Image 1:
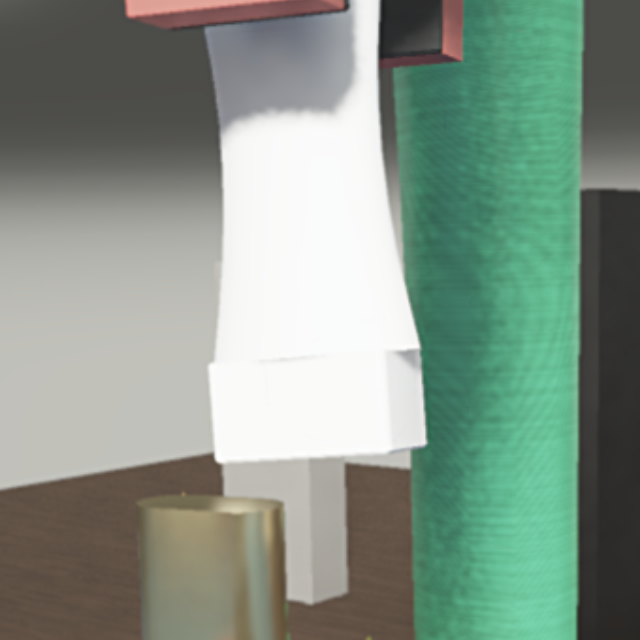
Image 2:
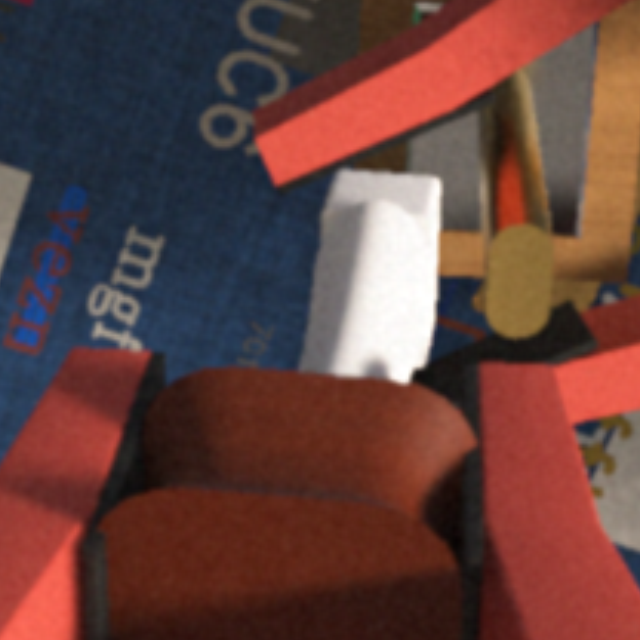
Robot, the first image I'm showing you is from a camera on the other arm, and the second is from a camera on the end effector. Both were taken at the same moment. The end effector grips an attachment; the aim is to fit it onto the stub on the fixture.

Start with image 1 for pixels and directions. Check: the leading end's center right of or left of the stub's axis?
Right
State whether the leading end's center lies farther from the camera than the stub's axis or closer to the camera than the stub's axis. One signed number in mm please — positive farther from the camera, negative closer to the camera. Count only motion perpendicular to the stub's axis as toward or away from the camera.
12
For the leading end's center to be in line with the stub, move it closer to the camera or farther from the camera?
Closer
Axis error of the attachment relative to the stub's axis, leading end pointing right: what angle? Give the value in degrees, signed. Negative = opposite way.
2
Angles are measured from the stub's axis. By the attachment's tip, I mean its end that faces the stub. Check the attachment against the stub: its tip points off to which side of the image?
Right
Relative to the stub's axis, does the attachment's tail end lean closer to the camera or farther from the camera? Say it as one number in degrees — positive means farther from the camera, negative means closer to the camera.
6
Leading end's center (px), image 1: x=322, y=455
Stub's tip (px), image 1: x=209, y=503
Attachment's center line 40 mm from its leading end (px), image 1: x=293, y=55
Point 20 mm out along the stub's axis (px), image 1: x=201, y=284
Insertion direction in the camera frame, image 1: [0.03, 0.99, 0.16]
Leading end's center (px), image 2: x=385, y=246
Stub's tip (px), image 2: x=519, y=281
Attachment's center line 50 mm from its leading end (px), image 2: x=315, y=520
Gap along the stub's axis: 2 mm
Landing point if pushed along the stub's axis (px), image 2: x=386, y=237
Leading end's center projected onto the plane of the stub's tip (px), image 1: x=322, y=478
